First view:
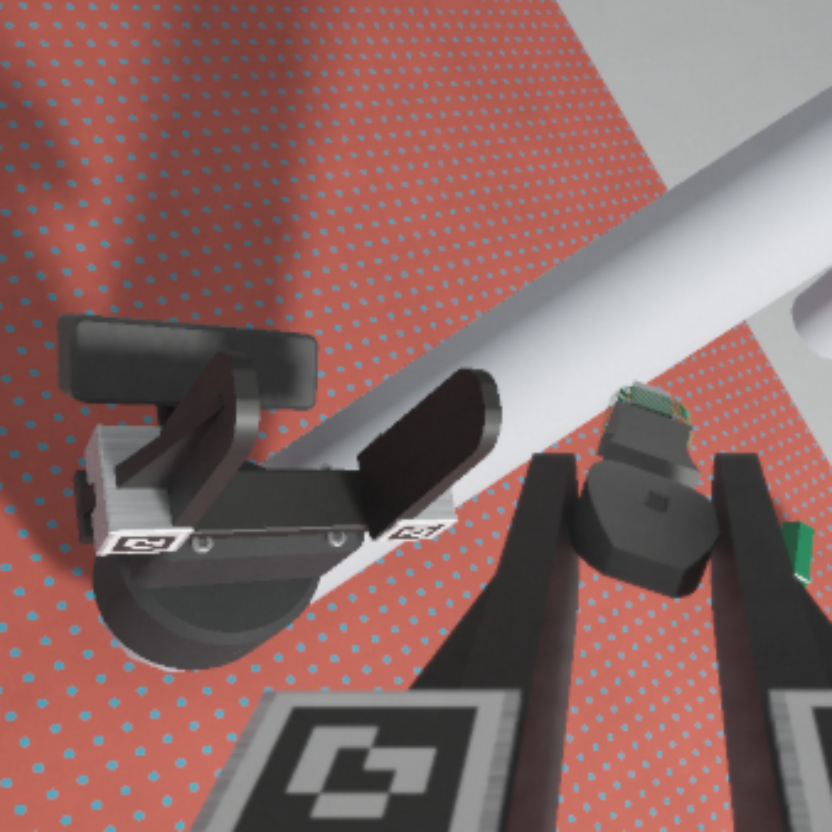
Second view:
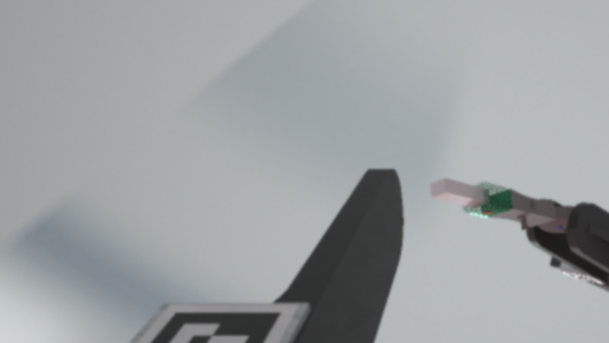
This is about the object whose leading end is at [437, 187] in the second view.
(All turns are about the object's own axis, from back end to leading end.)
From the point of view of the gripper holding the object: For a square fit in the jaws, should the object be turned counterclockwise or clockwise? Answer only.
counterclockwise
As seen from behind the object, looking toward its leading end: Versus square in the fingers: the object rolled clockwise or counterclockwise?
clockwise
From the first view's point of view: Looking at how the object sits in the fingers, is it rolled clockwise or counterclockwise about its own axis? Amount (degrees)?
clockwise, 19.4 degrees
